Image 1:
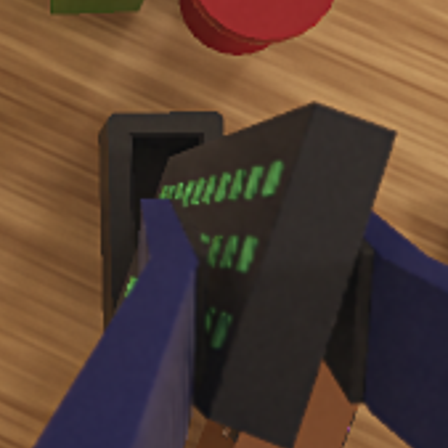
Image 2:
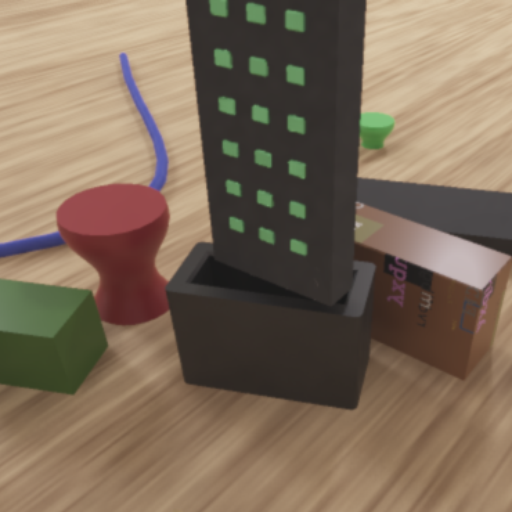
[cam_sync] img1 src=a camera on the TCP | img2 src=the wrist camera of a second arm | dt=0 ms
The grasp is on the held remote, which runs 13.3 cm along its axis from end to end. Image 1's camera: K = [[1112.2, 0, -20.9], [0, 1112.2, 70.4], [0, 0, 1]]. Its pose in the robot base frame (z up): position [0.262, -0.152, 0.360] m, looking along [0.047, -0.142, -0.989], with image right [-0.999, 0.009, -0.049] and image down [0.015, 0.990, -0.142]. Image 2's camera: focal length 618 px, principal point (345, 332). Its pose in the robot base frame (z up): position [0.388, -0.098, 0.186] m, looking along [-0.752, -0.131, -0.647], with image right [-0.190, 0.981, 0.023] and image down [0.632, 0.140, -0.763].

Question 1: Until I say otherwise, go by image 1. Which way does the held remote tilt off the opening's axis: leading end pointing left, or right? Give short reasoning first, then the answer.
Leading end at (161, 250)
50 mm back along its center line: (196, 255)
If it were straight, that would be at (188, 254)
The difference has a component of 8.1 px right
At about 4.78 px/mm, that's 8.1 / 4.78 = 1.7 mm
Its back end leans asin(1.7 / 50) = 2° that way, so its leading end points left
Answer: Left
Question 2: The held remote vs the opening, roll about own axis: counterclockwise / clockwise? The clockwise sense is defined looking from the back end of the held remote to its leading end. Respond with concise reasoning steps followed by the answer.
Across its leading end, its midline runs from (131, 336) to (191, 165)
Matched to the opening, that would run from (164, 342) to (158, 159)
So it's rolled about 21° clockwise
Answer: Clockwise
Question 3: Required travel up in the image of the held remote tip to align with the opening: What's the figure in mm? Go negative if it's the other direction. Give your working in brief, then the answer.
Leading end at (161, 250), opening at (169, 235)
Gap along the axis ≈ 3.1 mm
Pushed straight in, it lands at (160, 249)
Its miss has a component of 14.3 px down in the image
Scale that way ≈ 3.92 px/mm
Offset = 14.3 / 3.92 = 3.6 mm
Answer: +3.6
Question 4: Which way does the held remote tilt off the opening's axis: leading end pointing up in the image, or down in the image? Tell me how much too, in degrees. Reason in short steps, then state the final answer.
Leading end at (161, 250)
50 mm back along its center line: (196, 255)
If it were straight, that would be at (188, 254)
The difference has a component of 1.4 px down in the image
At about 4.81 px/mm, that's 1.4 / 4.81 = 0.3 mm
Its back end leans asin(0.3 / 50) = 0° that way
Answer: 0 degrees
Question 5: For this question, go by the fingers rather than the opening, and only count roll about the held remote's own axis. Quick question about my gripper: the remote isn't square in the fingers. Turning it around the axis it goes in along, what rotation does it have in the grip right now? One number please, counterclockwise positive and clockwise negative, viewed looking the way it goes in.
-21°
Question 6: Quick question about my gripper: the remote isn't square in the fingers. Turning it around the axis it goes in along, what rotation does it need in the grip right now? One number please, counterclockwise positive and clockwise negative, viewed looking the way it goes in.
21°
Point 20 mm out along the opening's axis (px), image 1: (179, 235)
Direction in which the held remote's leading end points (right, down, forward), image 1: [0.01, 0.14, 0.99]
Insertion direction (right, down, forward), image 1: [0.05, 0.14, 0.99]
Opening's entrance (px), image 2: (273, 276)
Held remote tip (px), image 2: (281, 274)
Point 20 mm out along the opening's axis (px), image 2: (269, 223)
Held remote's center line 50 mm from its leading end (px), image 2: (276, 119)
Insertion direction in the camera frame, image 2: [-0.02, 0.76, 0.65]
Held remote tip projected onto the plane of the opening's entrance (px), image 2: (282, 282)
